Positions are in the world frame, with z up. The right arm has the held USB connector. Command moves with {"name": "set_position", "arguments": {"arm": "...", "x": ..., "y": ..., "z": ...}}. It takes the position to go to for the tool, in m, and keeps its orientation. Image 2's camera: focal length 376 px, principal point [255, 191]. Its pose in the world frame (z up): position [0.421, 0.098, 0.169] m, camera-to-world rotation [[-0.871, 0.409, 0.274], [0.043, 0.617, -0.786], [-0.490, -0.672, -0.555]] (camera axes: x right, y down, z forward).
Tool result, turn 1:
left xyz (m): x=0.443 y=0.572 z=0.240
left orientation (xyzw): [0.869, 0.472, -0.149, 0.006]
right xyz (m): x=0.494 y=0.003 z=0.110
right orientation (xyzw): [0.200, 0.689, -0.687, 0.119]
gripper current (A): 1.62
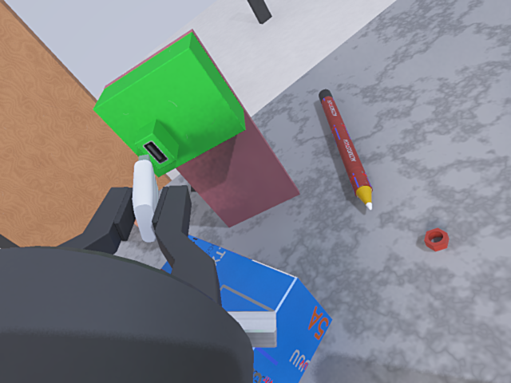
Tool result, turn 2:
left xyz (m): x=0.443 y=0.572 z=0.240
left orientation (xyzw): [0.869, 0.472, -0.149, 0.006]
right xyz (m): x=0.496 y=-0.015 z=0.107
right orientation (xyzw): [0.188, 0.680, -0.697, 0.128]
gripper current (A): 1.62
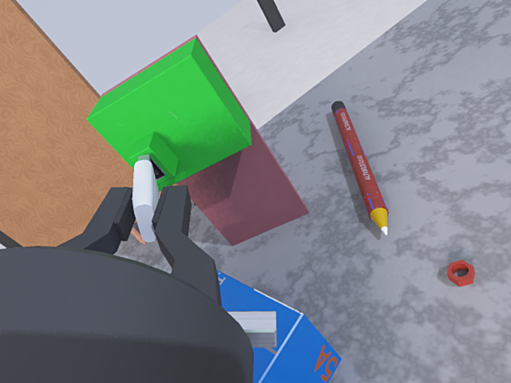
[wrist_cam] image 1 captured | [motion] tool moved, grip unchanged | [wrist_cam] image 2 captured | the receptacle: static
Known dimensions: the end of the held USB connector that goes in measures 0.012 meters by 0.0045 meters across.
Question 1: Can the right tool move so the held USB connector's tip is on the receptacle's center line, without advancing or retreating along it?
{"name": "set_position", "arguments": {"arm": "right", "x": 0.496, "y": -0.015, "z": 0.104}}
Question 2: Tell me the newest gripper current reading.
1.62 A
